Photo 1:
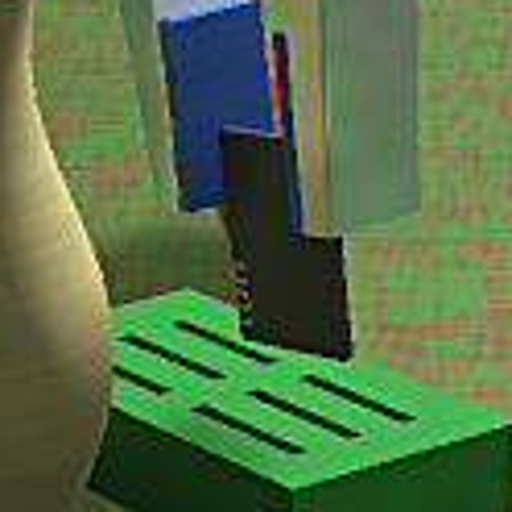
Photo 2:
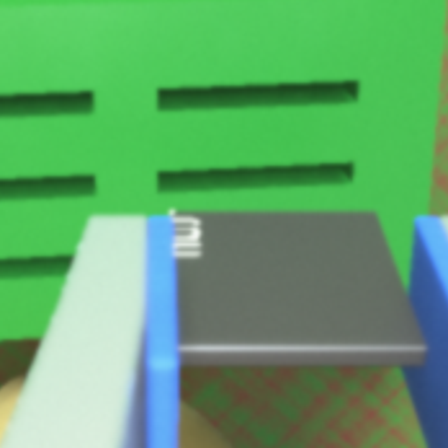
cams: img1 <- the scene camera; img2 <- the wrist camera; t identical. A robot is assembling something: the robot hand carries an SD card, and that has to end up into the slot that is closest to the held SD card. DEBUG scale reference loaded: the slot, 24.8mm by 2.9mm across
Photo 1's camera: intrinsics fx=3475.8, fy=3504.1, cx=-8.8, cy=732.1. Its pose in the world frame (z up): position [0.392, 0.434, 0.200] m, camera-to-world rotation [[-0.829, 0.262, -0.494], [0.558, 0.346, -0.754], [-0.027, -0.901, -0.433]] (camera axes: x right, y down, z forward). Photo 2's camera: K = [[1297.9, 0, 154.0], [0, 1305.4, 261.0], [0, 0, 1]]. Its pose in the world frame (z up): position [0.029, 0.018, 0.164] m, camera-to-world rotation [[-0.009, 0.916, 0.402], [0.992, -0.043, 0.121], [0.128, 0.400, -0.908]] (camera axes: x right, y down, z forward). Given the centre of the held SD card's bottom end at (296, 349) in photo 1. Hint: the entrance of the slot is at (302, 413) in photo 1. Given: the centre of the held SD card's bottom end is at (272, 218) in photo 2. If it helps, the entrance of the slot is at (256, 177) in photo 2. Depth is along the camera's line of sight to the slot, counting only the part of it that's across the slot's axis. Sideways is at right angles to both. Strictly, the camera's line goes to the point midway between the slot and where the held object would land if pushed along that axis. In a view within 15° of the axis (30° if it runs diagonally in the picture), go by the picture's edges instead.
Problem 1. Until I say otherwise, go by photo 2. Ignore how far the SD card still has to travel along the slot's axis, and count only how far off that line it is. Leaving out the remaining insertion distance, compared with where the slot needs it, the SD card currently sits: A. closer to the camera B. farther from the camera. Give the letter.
B
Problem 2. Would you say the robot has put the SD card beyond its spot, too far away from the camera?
Yes
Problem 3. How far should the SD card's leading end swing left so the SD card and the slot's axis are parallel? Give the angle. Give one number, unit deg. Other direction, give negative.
8
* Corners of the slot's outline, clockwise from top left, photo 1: (243, 393), (258, 389), (363, 434), (348, 439)
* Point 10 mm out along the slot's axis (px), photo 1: (303, 350)
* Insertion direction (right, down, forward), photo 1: [0.03, 0.90, 0.43]
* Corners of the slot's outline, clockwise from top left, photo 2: (157, 171), (354, 162), (352, 184), (157, 193)
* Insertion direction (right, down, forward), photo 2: [-0.13, -0.40, 0.91]
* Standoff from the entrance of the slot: 10.3 mm
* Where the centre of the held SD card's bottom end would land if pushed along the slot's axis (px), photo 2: (255, 187)
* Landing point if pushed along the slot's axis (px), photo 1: (295, 415)
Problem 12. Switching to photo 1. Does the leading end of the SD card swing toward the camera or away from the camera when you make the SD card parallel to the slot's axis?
Away
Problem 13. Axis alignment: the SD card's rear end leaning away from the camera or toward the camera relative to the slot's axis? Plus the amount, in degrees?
Away, 4°
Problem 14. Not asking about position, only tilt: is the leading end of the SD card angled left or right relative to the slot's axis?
Right
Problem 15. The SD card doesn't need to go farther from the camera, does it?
Yes, it does.
